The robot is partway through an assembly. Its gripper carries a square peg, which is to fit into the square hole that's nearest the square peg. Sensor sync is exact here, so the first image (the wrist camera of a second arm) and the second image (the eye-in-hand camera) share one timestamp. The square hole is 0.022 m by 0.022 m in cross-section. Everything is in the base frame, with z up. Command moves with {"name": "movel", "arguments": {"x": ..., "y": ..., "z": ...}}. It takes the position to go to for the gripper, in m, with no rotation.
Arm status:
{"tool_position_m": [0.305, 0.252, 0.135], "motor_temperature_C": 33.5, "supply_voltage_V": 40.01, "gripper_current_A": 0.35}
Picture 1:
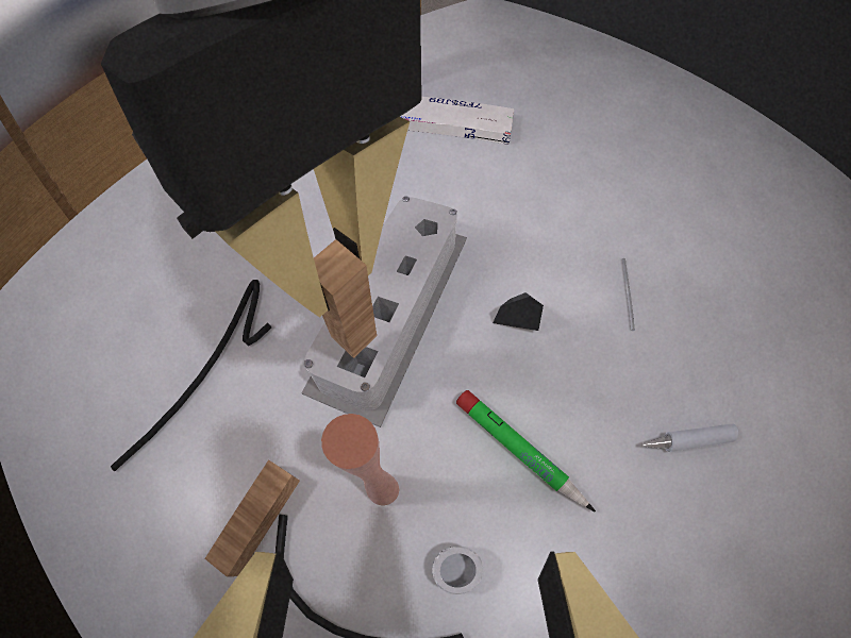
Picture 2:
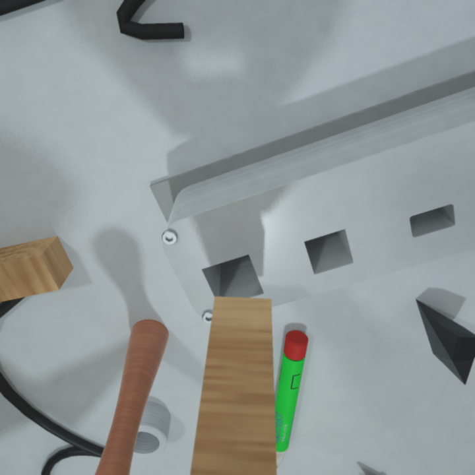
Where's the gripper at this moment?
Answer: [0.305, 0.252, 0.135]

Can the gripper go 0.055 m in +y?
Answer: {"name": "movel", "arguments": {"x": 0.305, "y": 0.307, "z": 0.135}}
